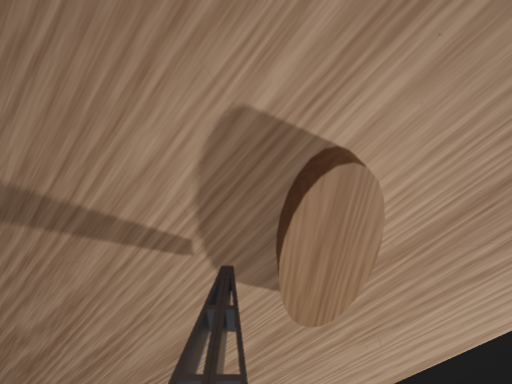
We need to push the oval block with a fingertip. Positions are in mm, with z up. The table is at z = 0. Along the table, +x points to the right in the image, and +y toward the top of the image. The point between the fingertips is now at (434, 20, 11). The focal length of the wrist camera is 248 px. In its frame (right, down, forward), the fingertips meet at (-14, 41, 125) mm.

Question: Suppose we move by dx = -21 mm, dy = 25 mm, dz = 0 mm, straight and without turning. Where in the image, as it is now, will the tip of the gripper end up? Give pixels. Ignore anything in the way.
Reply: (178, 232)

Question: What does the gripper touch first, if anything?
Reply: Nothing

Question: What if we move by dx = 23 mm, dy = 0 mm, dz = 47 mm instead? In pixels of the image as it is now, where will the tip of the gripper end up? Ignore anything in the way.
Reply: (282, 378)

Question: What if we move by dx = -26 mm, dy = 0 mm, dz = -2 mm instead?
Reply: (177, 269)
